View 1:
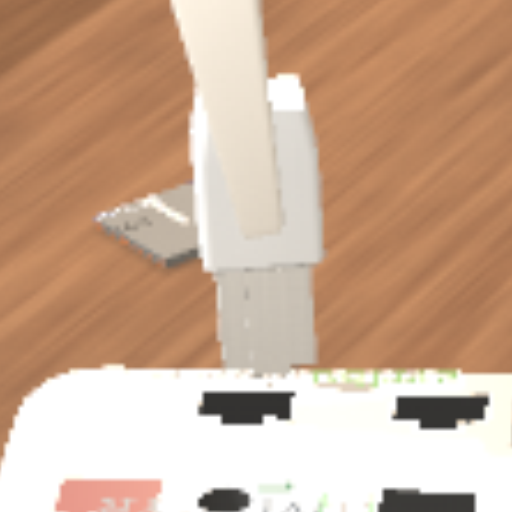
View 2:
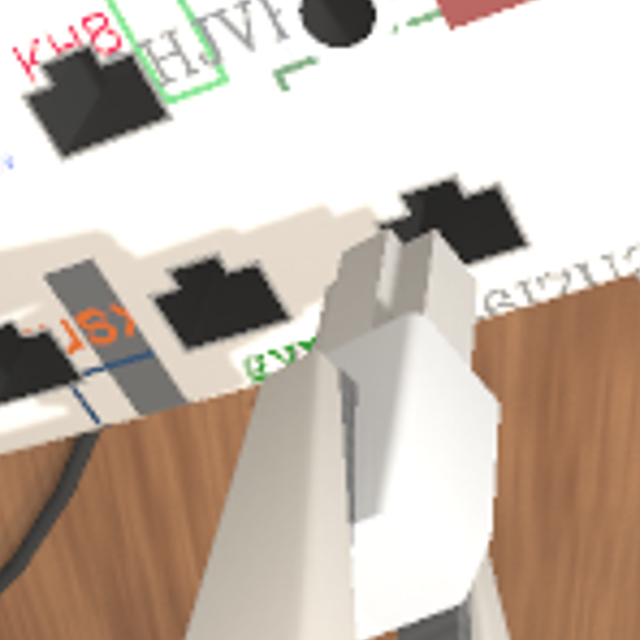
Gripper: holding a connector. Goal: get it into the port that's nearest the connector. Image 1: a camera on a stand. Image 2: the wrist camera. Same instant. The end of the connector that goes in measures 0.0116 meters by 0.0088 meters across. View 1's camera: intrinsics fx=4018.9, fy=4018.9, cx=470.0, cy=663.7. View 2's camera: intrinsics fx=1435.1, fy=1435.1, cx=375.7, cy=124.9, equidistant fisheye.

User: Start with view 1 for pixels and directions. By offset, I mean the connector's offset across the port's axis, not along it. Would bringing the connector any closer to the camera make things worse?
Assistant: Yes
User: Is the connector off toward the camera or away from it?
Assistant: toward
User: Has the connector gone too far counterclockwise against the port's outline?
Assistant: Yes
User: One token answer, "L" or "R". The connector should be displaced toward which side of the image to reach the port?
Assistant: L
